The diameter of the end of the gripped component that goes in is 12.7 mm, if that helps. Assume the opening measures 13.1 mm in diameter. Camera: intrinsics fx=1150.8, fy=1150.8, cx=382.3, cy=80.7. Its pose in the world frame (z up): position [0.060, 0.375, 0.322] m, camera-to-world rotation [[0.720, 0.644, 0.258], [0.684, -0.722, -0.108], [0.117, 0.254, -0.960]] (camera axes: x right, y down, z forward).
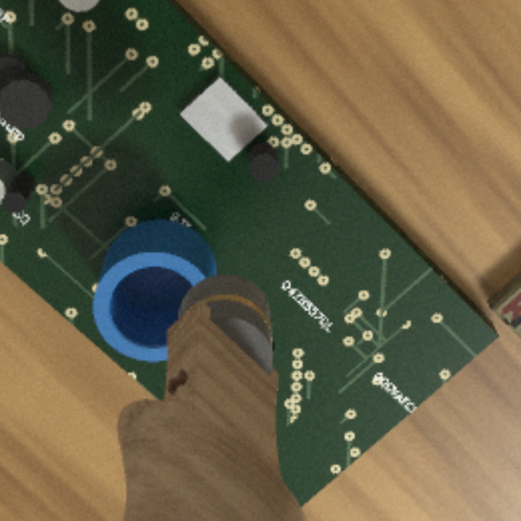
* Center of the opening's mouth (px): (154, 307)
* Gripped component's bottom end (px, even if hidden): (224, 315)
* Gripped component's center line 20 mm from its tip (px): (222, 382)
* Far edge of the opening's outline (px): (150, 346)
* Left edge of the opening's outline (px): (109, 304)
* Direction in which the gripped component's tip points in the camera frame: [-0.12, -0.21, 0.97]
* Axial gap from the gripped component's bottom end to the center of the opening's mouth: 12.9 mm
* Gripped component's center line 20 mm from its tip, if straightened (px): (222, 388)
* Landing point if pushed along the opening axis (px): (226, 276)
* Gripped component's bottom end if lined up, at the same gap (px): (147, 348)
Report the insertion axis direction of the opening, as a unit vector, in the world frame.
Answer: [0.00, 0.00, -1.00]
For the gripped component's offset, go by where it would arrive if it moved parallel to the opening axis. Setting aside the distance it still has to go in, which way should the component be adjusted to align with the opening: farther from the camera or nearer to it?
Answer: Farther
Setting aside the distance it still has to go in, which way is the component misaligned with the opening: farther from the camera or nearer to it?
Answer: Nearer
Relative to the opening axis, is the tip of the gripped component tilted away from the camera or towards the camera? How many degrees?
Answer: 2.5° away
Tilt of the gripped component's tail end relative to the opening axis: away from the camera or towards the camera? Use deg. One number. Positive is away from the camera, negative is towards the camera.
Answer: -2.5
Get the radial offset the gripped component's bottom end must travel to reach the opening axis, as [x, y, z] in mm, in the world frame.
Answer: [-4.8, -10.7, 0.0]
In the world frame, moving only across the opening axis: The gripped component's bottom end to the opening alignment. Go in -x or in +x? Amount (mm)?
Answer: 4.8 mm -x
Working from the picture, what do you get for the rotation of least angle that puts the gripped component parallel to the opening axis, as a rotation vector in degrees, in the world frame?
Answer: [2, 2, 0]
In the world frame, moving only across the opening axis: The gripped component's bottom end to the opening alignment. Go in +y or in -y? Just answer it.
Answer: -y
